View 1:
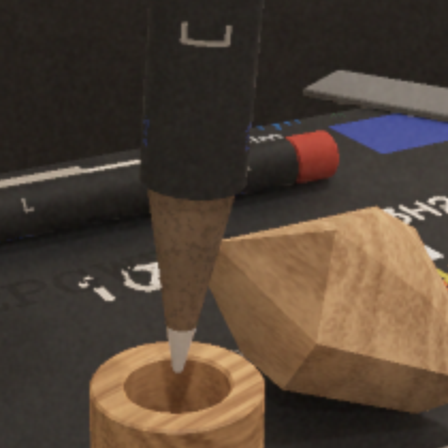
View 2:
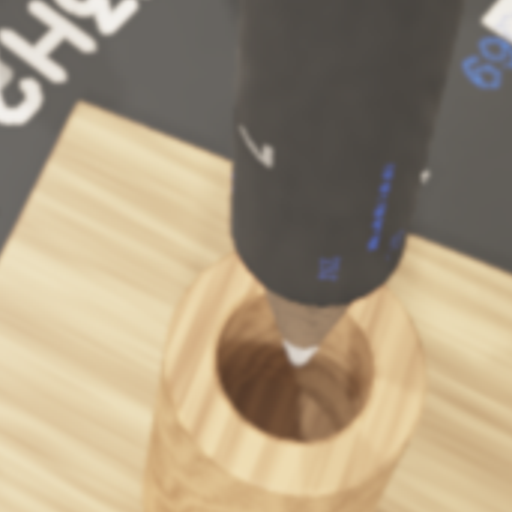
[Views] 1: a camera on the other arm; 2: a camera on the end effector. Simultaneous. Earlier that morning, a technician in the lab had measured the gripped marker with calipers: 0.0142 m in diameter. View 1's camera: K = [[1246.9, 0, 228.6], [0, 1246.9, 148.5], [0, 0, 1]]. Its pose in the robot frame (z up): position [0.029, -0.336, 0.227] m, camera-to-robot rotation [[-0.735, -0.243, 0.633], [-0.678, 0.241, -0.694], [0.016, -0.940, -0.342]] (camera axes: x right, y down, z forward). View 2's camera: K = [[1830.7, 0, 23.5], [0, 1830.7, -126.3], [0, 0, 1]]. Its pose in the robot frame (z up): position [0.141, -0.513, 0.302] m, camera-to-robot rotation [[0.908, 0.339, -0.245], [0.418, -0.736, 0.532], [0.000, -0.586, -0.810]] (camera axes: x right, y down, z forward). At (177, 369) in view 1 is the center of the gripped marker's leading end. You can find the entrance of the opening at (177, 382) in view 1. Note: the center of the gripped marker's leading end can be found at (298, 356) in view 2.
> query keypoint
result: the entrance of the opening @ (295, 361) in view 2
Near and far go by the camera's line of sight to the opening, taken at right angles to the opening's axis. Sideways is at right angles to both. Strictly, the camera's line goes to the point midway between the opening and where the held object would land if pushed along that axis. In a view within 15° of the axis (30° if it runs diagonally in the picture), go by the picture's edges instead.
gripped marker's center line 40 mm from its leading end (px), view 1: (198, 99)
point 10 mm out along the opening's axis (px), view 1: (177, 319)
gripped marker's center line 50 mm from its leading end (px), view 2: (336, 96)
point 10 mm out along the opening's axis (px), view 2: (309, 320)
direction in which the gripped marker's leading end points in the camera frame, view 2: [0.07, 0.58, 0.81]
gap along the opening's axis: 0.20 cm
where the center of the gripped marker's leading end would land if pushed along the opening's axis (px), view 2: (296, 364)
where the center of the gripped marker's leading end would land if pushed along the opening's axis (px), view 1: (177, 381)
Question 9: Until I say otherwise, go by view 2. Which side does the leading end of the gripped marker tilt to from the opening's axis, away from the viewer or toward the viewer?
away
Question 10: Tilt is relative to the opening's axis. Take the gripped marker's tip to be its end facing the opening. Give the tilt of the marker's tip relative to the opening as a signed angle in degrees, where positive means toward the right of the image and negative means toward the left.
+4°
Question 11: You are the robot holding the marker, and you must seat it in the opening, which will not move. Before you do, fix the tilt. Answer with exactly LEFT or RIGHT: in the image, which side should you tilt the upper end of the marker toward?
RIGHT
